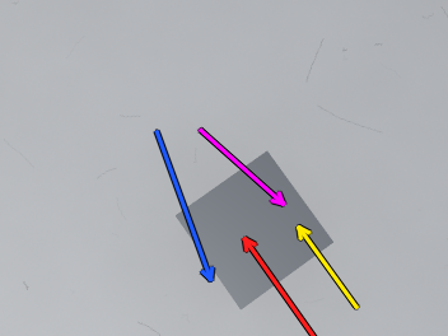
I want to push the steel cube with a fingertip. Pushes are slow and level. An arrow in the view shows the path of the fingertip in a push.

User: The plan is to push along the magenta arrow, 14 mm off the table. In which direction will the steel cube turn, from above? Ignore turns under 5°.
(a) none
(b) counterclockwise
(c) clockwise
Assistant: c
